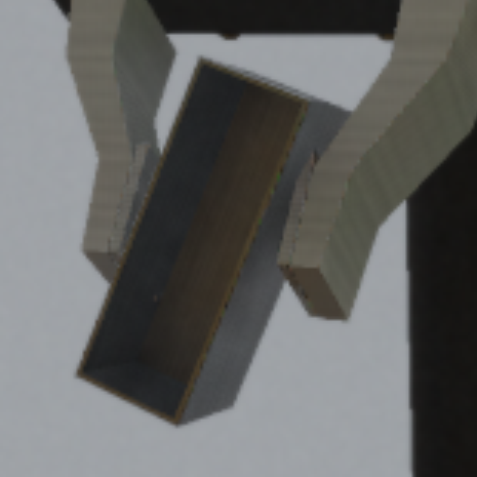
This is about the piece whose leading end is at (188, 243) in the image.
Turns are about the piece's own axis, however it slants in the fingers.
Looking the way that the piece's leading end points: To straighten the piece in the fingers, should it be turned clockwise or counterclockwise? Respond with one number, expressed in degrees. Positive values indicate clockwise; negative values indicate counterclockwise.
19
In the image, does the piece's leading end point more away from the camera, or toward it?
Toward
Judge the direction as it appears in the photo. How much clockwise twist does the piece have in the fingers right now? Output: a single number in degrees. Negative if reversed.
19
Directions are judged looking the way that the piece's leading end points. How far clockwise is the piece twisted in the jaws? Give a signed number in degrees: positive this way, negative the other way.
-19
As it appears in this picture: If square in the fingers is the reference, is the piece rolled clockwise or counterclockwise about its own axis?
Clockwise
